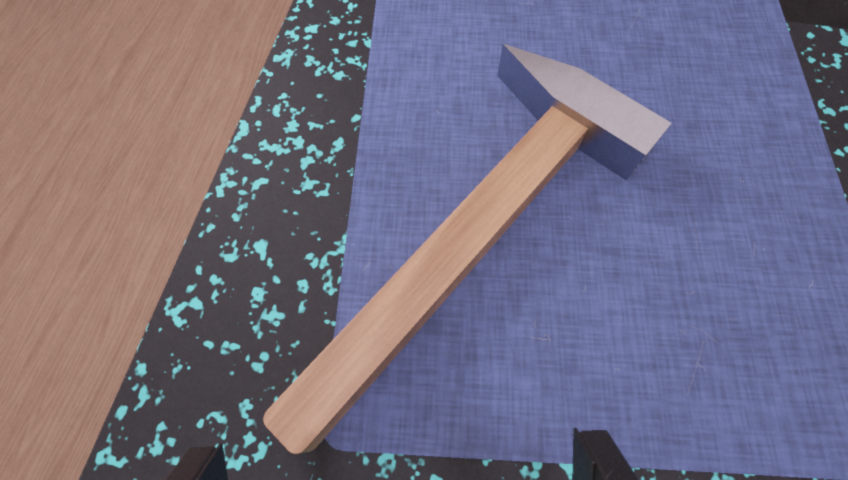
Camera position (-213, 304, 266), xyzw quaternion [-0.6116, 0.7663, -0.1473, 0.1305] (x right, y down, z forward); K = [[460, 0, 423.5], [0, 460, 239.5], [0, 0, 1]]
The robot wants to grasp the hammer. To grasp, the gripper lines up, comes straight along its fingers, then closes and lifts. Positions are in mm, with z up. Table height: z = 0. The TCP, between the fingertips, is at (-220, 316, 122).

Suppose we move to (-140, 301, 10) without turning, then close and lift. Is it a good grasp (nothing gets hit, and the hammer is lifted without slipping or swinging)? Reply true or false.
false

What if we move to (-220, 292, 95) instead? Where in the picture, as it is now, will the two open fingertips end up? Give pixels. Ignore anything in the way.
(330, 452) and (615, 439)
